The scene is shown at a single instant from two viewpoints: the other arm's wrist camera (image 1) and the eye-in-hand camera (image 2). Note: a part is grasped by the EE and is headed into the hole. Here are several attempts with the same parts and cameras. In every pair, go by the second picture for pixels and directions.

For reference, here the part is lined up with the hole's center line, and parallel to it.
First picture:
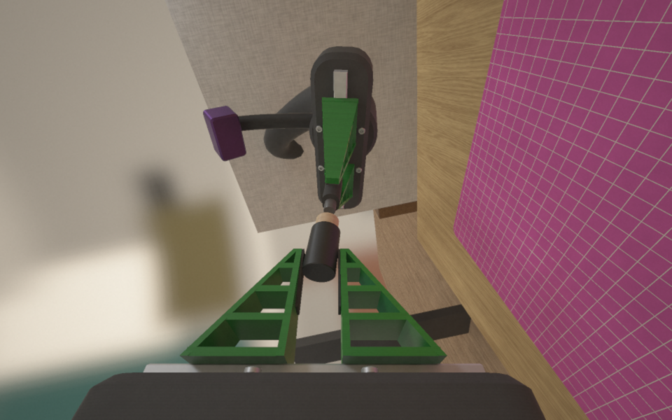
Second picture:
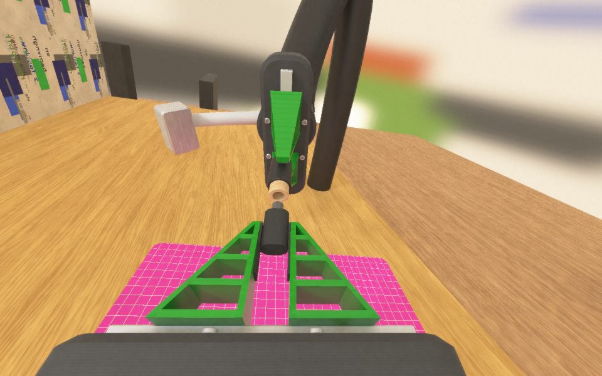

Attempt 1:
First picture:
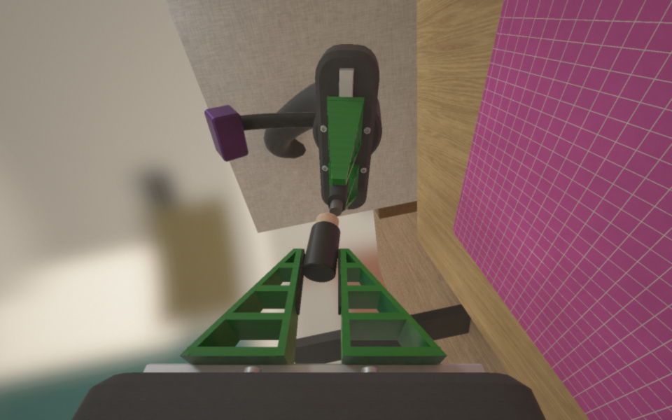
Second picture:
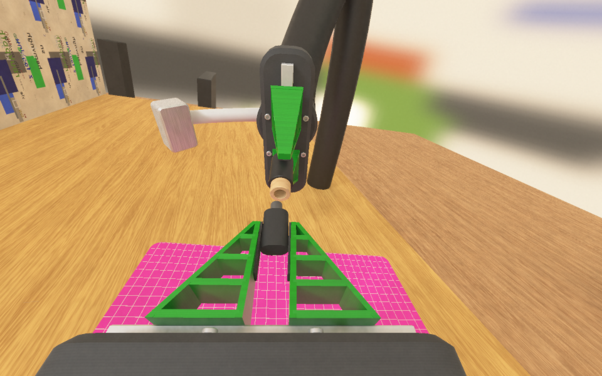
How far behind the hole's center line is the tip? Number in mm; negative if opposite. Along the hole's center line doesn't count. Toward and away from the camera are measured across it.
4
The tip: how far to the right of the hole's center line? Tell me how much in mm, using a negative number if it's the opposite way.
-2
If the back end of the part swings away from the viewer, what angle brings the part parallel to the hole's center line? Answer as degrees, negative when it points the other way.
-1
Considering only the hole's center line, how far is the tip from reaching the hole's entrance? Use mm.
5 mm

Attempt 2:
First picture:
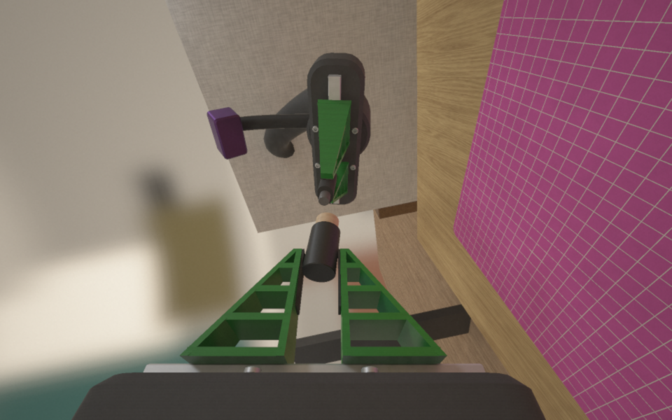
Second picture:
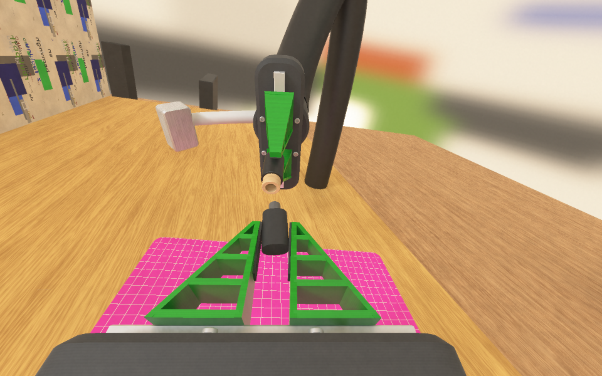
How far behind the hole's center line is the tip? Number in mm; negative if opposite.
-6
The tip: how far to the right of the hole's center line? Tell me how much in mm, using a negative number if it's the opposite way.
3
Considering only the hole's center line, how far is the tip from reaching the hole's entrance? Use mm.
20 mm
